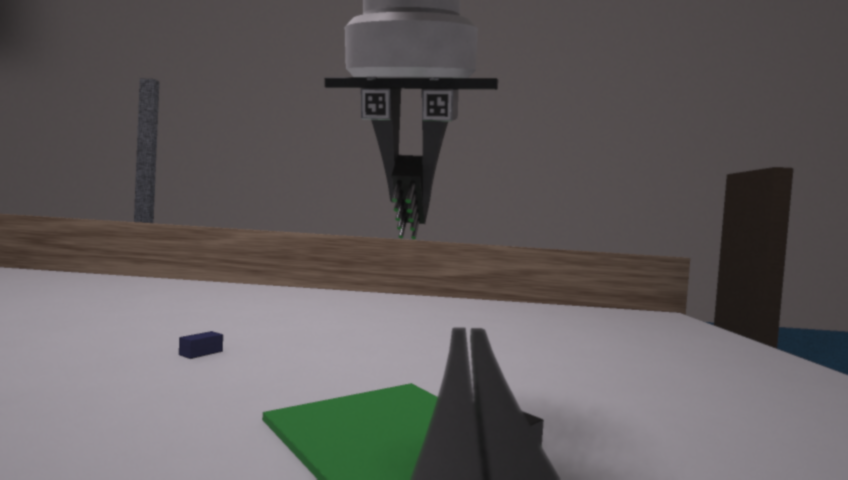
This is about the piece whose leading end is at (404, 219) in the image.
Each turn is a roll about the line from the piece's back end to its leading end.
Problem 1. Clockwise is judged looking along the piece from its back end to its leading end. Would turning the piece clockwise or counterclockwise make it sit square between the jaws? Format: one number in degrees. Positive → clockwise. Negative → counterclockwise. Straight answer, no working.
1
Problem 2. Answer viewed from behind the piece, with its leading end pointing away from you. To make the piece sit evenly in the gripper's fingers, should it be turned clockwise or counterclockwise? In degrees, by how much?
Clockwise, 1 degree
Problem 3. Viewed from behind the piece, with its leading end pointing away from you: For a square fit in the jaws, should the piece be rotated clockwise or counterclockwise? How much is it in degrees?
Clockwise, 1 degree
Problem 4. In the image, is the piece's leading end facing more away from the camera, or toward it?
Toward
